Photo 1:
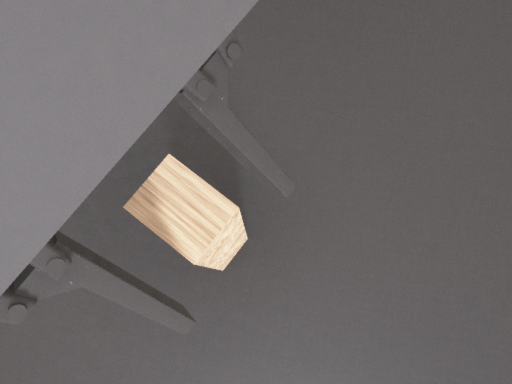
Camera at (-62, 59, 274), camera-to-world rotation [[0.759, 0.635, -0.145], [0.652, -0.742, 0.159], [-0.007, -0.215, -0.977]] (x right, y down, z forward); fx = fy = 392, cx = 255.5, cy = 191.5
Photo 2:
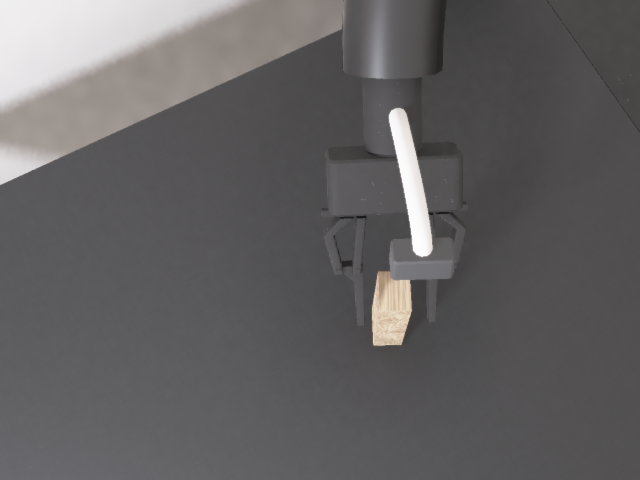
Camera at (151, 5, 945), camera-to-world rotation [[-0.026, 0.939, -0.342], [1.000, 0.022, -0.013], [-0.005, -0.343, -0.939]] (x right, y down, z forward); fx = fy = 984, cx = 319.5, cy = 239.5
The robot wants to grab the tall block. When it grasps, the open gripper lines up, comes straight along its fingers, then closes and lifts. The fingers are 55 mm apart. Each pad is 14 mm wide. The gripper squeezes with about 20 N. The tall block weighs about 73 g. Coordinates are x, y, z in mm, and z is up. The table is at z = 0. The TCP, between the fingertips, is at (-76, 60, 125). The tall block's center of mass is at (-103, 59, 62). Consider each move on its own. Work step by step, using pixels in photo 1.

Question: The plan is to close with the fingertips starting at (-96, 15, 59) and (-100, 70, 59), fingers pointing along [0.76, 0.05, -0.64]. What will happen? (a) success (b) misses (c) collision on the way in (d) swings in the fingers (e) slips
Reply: Open fingertips: (157, 300) and (220, 217)
Their height above the table: 59 mm
Way in: a finger hits the tall block at (181, 182).
Answer: c

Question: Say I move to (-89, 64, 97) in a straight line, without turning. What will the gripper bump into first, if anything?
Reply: Path of the gripper's tip: (234, 251) to (221, 230)
Height above the table: 125 mm to 97 mm
Nothing is in the way.
Answer: Nothing

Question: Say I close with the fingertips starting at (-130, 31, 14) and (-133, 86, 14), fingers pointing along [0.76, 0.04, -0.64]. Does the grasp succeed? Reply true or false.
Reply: Open fingertips: (153, 242) and (206, 178)
Their height above the table: 14 mm
Way in: clear.
Between the pads: nothing. They close 8 mm short of it.
Answer: false
